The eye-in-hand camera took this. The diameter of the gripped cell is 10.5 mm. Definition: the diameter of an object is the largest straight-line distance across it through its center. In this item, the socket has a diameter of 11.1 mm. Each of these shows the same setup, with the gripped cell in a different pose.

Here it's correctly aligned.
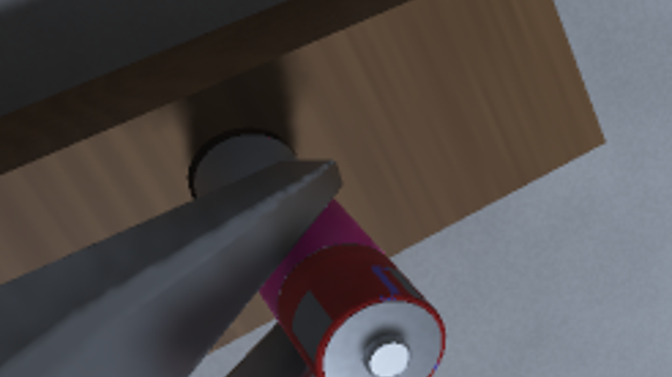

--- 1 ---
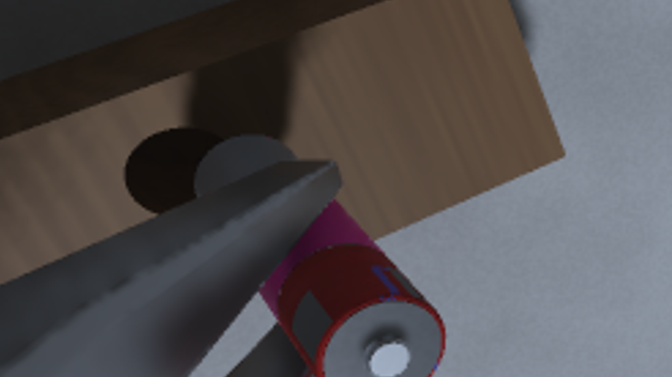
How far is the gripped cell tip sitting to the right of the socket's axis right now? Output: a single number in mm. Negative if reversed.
6

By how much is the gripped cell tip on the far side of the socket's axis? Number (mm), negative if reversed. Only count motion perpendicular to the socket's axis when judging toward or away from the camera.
0

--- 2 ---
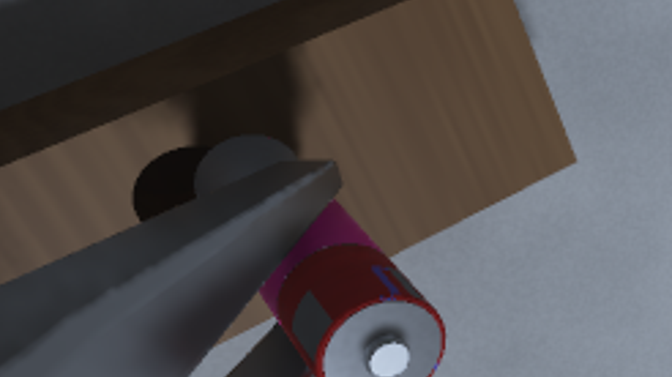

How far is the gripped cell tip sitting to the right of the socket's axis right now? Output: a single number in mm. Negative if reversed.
5

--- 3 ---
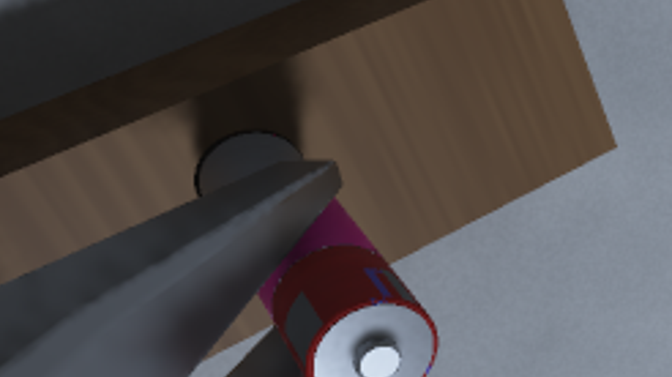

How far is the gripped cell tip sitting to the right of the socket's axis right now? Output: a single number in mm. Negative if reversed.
0

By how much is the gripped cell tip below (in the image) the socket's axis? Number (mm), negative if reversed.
0

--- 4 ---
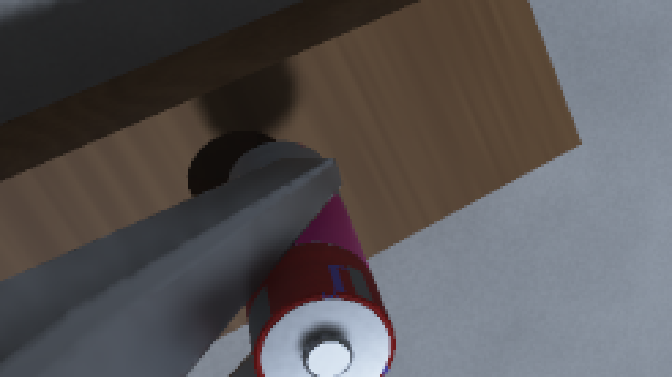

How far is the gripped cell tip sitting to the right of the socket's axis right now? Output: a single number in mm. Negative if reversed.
2

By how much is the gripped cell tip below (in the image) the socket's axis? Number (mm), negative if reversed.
-2

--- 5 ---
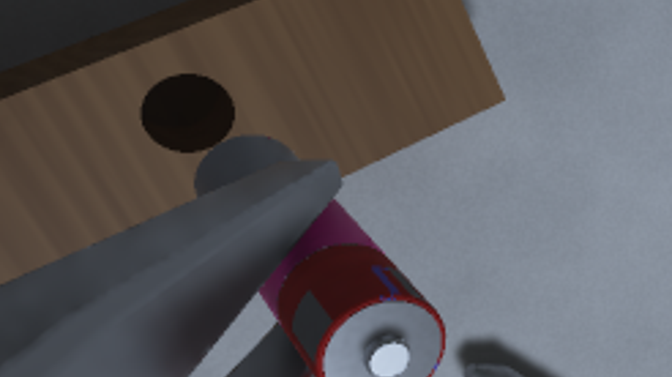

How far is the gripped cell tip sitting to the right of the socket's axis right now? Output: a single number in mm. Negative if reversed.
1

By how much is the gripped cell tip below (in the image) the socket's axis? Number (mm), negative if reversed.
-2
